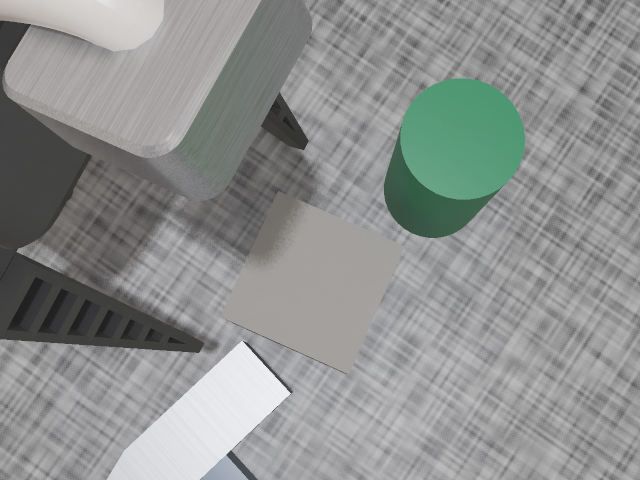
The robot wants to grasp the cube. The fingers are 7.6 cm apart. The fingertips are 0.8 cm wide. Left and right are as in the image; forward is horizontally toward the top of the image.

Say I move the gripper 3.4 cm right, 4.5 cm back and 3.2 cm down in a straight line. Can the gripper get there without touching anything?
No
